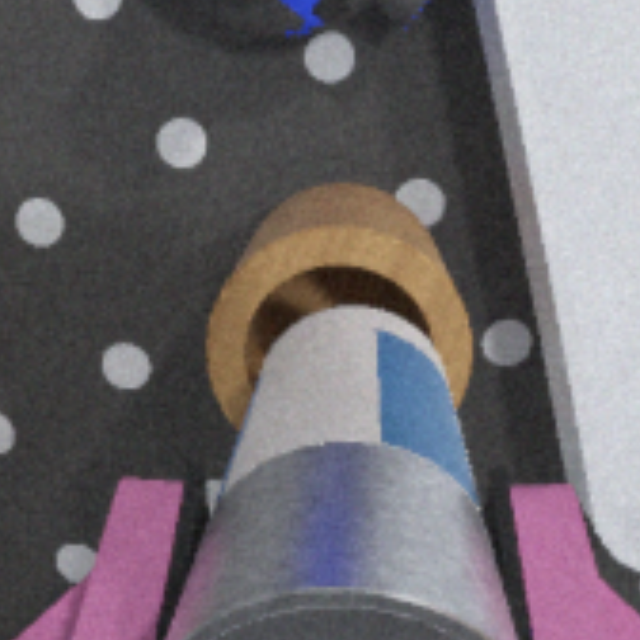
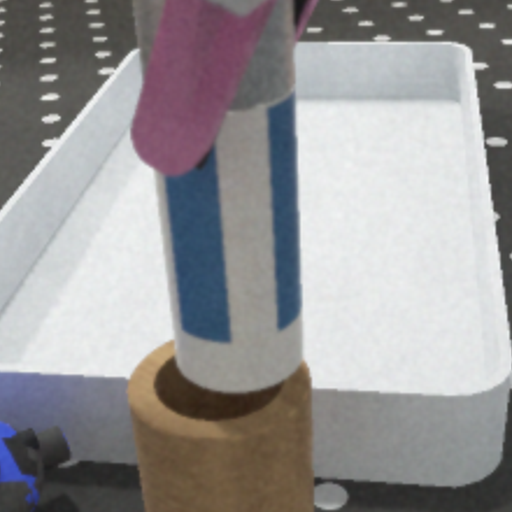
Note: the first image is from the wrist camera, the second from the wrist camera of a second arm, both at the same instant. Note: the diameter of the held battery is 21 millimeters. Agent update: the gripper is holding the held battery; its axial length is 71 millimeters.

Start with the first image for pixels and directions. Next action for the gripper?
Shift the held battery 2 mm left and 3 mm closer to the camera. Then guide it straight in.
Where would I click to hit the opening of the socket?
(338, 354)
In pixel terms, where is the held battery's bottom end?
(353, 393)
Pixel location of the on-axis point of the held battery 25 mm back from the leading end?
(349, 471)
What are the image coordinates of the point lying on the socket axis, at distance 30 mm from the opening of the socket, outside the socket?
(335, 437)
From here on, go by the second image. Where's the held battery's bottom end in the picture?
(240, 354)
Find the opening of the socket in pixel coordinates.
(218, 378)
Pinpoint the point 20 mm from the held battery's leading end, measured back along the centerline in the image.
(232, 248)
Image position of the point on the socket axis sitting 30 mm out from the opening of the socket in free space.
(205, 219)
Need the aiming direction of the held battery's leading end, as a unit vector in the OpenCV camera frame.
[0.07, 0.84, 0.54]
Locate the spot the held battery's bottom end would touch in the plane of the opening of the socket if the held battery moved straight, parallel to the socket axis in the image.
(241, 376)
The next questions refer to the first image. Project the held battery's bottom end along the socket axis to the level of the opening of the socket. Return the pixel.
(352, 382)
